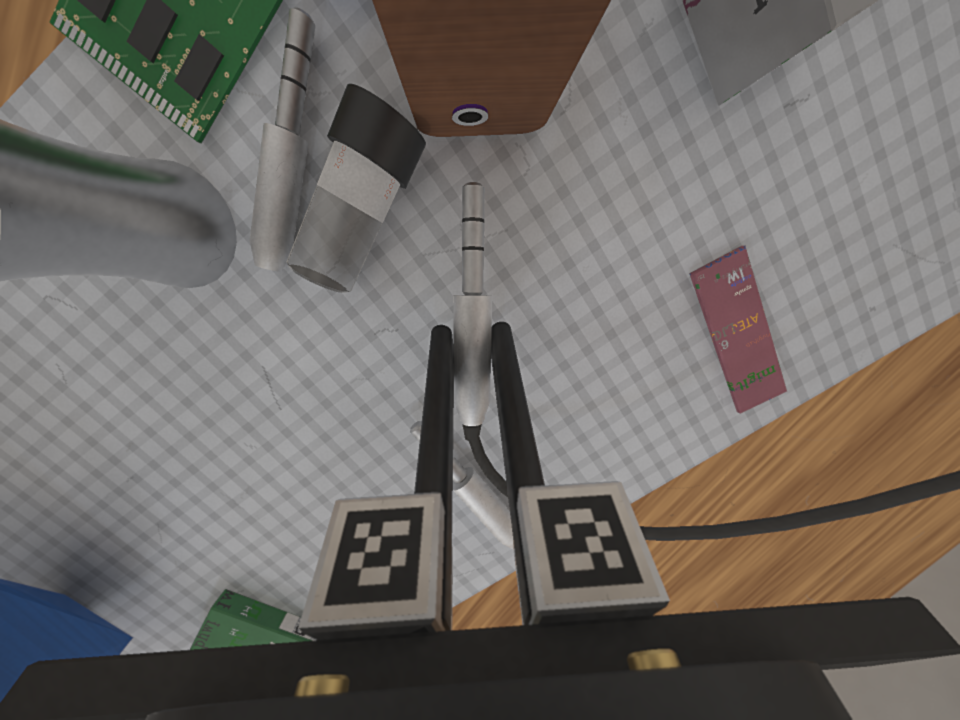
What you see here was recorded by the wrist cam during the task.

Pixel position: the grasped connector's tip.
(473, 184)

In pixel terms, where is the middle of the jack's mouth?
(470, 117)

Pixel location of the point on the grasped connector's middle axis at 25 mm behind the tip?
(472, 278)

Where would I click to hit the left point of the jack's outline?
(457, 117)

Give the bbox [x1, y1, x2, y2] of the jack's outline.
[458, 111, 482, 122]

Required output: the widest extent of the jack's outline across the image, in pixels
24 px

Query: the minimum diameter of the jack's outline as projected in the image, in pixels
12 px

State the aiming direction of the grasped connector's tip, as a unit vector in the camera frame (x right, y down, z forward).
[0.01, -0.97, -0.22]

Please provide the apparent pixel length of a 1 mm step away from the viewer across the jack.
1.7

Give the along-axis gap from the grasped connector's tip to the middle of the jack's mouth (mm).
17.1 mm

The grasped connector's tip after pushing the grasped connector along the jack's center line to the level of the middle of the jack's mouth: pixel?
(469, 111)

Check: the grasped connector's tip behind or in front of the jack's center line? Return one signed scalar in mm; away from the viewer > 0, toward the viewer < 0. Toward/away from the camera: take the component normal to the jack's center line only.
-3.0

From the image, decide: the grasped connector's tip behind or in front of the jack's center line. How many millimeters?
In front, 3.0 mm

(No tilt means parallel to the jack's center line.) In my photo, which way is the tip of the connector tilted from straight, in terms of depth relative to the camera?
Away from the camera

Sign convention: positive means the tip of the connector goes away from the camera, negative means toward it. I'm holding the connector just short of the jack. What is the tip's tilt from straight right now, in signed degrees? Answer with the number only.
3

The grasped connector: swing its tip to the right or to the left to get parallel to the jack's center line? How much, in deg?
Left, 3°

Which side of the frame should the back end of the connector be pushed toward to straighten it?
Right
